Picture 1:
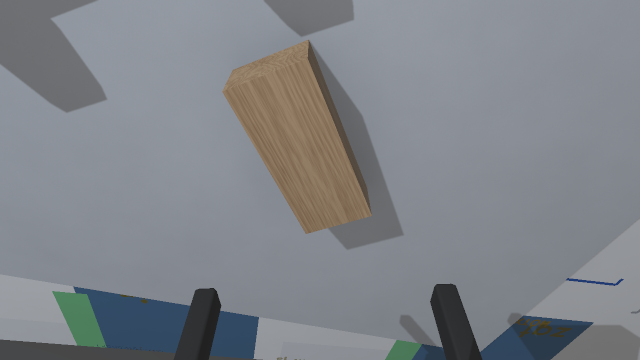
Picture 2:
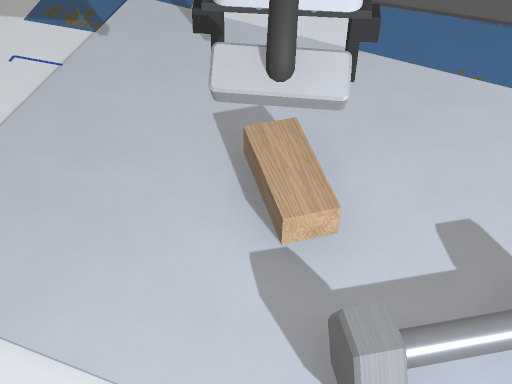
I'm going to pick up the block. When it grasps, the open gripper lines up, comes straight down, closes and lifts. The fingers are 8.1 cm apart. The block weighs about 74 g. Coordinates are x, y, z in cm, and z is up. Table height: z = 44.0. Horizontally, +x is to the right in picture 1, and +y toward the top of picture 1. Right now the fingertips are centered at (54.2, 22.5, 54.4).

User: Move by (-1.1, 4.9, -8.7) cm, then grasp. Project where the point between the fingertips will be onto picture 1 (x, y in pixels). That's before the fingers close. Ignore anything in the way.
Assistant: (301, 80)

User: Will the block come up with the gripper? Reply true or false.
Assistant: true

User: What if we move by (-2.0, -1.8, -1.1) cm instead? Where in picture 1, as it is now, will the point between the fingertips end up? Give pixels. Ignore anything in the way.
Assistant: (278, 295)

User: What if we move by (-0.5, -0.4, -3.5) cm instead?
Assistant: (313, 233)

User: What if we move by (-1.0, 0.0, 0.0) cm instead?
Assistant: (298, 293)

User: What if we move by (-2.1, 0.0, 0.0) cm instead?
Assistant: (270, 293)

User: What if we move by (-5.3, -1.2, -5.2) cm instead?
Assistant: (219, 220)

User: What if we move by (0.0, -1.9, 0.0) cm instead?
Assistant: (324, 320)
